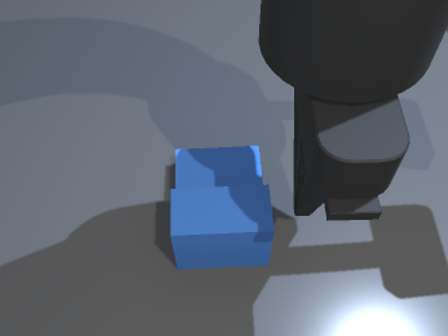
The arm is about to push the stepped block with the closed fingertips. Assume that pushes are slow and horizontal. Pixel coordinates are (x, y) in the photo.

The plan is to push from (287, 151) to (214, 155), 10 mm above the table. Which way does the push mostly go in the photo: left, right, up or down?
left

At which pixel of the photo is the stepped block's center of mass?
(220, 210)

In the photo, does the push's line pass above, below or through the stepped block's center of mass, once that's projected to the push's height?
Above it

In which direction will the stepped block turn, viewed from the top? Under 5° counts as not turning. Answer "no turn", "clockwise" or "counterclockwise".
counterclockwise
